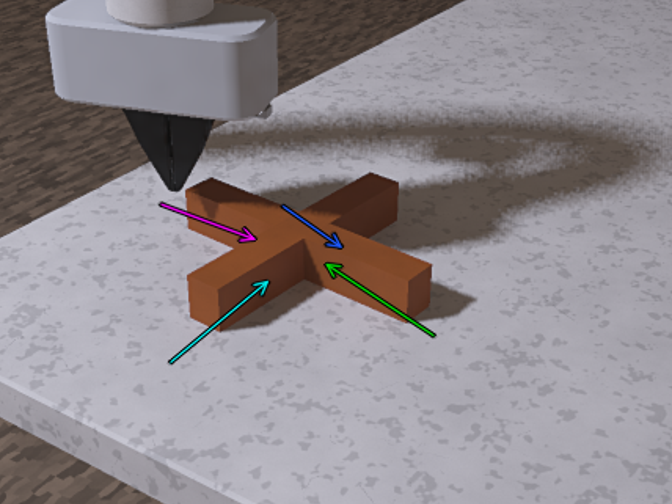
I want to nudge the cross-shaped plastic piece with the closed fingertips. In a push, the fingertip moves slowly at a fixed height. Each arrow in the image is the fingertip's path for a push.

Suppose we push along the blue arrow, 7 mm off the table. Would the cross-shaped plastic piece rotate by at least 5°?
Yes.
